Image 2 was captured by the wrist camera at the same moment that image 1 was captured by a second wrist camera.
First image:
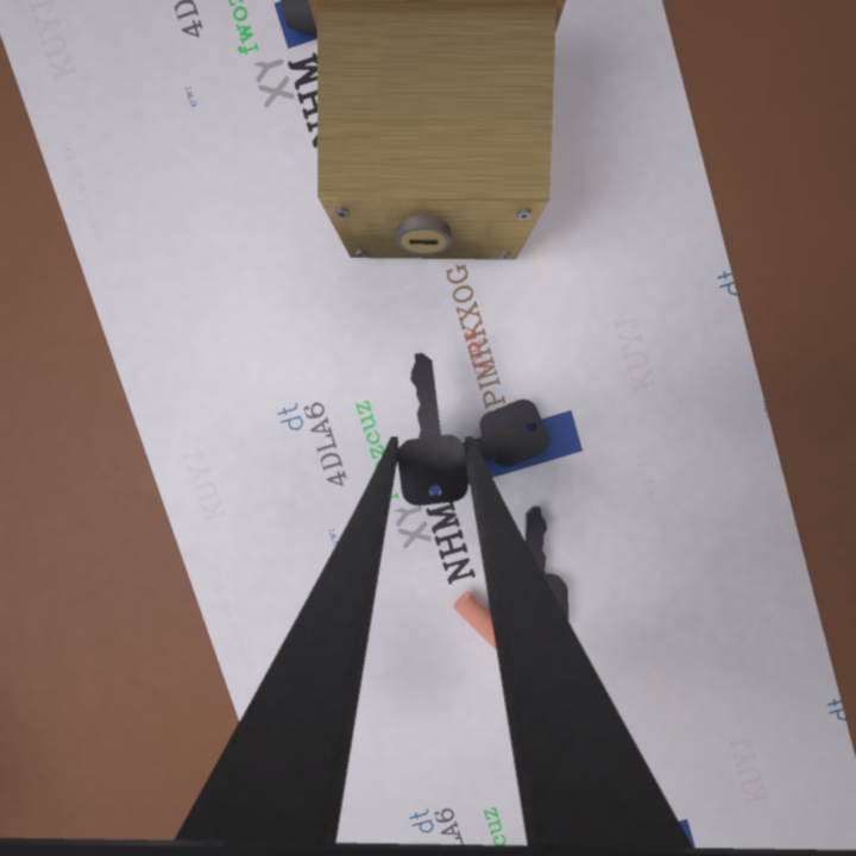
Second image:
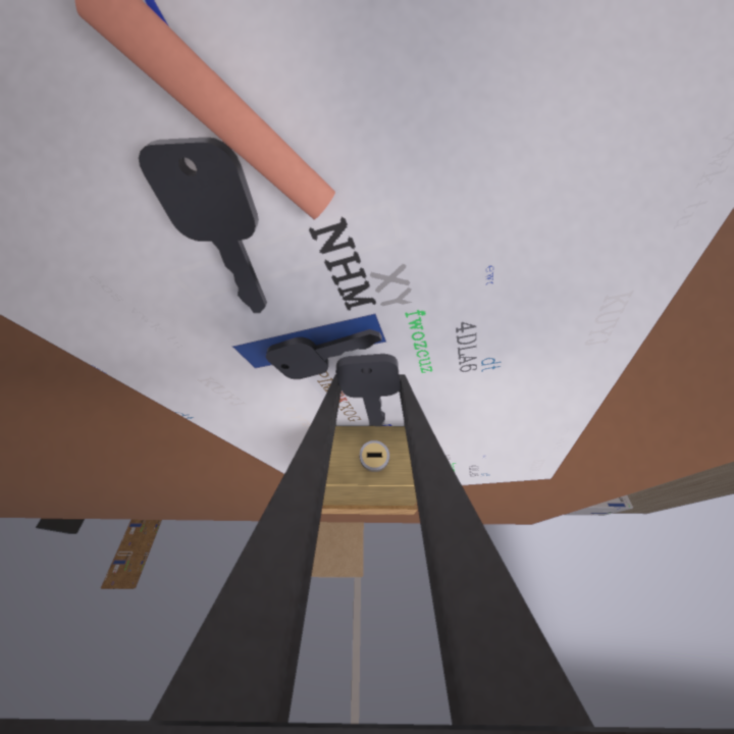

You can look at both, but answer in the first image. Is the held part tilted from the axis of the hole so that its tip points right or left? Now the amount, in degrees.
left, 8 deg
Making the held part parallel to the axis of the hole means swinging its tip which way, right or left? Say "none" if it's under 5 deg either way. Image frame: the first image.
right
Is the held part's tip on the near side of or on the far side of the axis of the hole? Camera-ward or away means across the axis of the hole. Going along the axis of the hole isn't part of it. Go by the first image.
far side
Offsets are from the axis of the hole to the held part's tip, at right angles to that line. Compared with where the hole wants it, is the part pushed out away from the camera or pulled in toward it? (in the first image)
Pushed out
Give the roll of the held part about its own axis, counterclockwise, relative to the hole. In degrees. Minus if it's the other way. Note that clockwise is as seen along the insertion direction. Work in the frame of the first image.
0
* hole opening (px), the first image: (423, 242)
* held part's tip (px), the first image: (418, 353)
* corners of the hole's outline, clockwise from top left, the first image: (408, 239), (438, 239), (438, 244), (409, 244)
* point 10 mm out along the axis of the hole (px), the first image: (423, 273)
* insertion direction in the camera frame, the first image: [0.02, -1.00, -0.05]
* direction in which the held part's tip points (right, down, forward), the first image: [-0.12, -0.99, -0.06]
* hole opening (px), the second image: (374, 454)
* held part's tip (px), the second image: (379, 424)
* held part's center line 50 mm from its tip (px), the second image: (365, 362)
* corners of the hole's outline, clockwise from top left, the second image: (366, 452), (382, 452), (382, 457), (366, 457)
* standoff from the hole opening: 36.0 mm
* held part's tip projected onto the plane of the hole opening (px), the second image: (376, 450)
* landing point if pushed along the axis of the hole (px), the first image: (420, 246)
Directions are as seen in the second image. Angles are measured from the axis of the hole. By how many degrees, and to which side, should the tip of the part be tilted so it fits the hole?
8° to the left
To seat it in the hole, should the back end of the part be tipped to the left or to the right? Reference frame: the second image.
right
